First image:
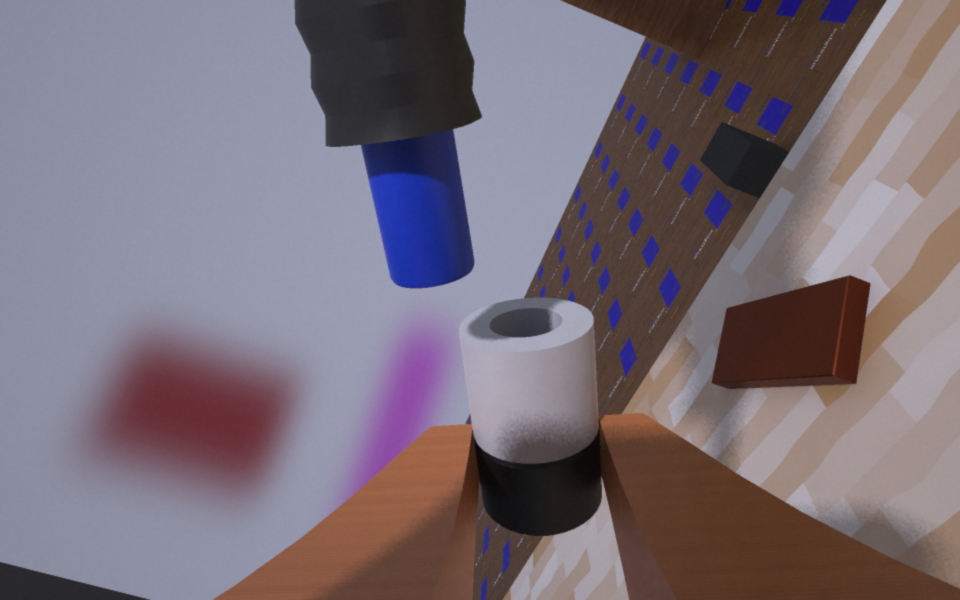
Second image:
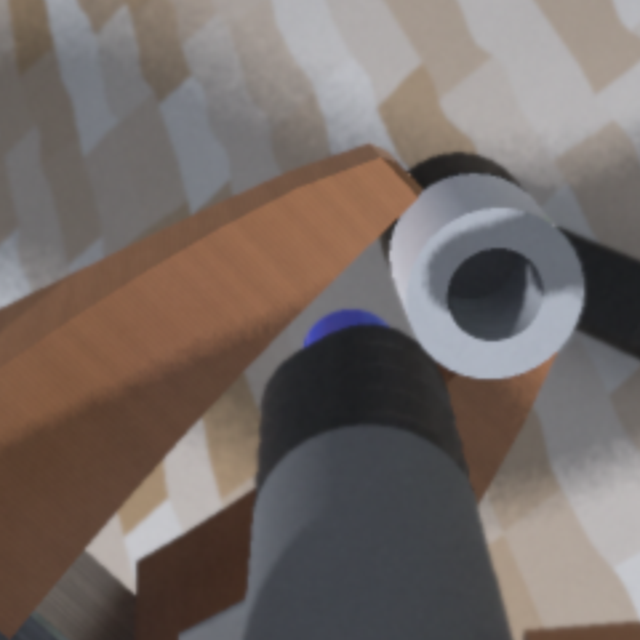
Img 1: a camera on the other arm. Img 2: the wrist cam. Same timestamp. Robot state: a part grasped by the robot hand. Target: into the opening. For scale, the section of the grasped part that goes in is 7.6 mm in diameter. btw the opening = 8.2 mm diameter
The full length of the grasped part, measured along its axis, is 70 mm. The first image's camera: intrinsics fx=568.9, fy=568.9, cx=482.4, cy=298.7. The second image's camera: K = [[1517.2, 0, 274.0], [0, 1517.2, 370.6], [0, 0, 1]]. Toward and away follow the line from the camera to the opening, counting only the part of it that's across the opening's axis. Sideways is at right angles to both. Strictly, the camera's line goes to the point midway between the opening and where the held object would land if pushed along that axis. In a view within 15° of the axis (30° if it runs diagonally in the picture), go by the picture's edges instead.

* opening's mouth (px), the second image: x=495, y=295
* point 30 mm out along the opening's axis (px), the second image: x=573, y=426
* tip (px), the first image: x=433, y=272
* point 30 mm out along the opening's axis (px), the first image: x=497, y=25
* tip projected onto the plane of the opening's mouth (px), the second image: x=340, y=315
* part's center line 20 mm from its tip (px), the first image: x=385, y=25
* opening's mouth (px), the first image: x=525, y=321
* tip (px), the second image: x=350, y=353
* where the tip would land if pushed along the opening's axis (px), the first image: x=448, y=372
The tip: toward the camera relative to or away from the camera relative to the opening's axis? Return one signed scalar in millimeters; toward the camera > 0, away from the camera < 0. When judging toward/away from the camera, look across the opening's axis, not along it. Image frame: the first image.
9.9
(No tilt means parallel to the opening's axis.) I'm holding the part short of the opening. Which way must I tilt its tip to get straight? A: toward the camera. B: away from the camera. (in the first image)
A
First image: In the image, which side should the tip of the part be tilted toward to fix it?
Left
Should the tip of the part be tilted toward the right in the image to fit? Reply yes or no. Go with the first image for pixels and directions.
no
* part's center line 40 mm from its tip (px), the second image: x=372, y=601
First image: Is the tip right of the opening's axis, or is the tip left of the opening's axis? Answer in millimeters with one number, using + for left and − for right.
8.5
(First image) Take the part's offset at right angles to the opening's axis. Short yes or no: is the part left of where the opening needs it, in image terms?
Yes
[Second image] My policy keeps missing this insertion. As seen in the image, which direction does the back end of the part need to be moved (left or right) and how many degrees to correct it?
Right, 3 degrees
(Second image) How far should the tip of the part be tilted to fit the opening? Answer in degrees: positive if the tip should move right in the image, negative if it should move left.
-3°
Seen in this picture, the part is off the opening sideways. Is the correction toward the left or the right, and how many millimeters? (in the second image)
Toward the right, 12.5 mm
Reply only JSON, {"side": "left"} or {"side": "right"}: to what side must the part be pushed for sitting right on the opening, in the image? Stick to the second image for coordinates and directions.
{"side": "right"}
